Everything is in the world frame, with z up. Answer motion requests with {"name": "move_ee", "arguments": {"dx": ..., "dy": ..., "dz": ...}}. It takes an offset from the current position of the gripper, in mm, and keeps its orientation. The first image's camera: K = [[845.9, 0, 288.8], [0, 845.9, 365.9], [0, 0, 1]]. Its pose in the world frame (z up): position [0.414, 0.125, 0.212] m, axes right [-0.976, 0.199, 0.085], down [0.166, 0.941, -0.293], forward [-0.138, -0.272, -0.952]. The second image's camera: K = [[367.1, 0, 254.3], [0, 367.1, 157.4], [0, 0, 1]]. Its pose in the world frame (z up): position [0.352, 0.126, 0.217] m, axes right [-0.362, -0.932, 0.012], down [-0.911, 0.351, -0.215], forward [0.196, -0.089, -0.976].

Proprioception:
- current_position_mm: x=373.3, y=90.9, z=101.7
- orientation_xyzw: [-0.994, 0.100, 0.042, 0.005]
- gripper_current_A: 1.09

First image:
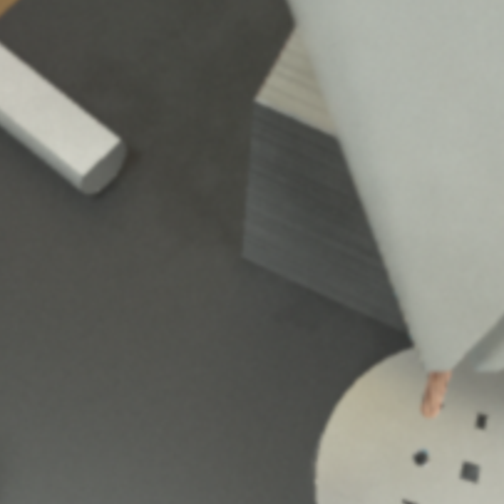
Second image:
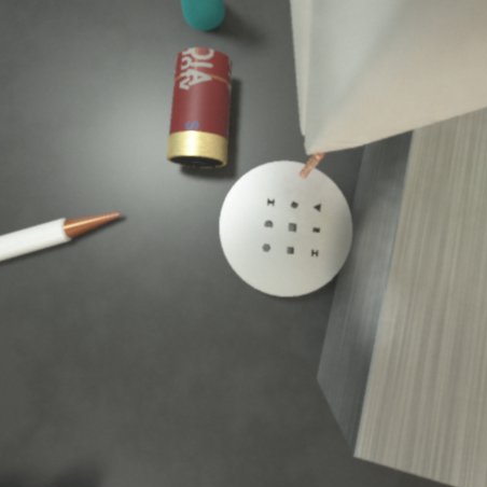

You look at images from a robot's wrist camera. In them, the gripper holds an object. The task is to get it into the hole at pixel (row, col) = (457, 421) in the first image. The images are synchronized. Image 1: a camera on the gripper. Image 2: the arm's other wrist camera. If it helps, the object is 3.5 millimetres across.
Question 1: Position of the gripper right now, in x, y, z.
x=373.3, y=90.9, z=101.7
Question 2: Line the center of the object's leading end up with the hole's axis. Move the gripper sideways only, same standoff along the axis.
{"name": "move_ee", "arguments": {"dx": -8.7, "dy": 2.0, "dz": 0.0}}
